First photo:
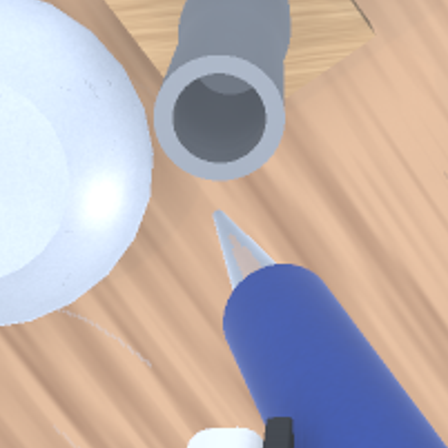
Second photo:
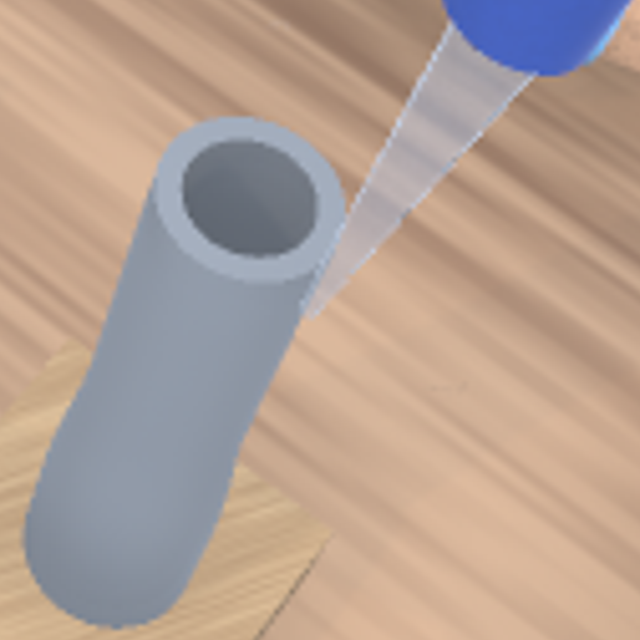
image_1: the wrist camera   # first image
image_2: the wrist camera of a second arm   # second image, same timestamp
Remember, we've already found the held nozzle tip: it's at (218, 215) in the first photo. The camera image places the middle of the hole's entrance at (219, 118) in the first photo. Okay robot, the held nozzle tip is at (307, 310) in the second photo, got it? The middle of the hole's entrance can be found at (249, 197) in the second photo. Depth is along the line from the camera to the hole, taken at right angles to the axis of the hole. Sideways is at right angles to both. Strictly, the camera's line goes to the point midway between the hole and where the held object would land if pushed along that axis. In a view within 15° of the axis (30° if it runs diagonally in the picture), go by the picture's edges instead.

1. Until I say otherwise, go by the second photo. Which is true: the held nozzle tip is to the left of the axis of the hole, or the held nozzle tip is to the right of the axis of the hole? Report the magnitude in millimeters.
10.0 mm right

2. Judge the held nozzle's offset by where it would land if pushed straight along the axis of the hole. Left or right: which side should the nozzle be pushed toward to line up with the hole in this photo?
left

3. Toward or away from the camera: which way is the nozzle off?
Toward the camera

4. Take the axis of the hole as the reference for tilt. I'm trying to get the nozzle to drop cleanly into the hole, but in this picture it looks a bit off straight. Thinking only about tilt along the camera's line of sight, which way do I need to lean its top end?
Toward the camera

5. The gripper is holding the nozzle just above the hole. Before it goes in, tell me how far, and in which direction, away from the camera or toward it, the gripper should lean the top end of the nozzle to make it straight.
10 degrees, toward the camera
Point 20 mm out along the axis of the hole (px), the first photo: (213, 153)
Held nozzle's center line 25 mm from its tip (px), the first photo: (246, 262)
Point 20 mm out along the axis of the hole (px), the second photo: (290, 97)
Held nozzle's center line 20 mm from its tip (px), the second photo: (387, 197)
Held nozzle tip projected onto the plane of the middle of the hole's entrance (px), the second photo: (301, 322)
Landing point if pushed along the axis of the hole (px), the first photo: (219, 209)

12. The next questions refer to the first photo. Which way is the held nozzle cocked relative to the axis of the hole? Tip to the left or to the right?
Left
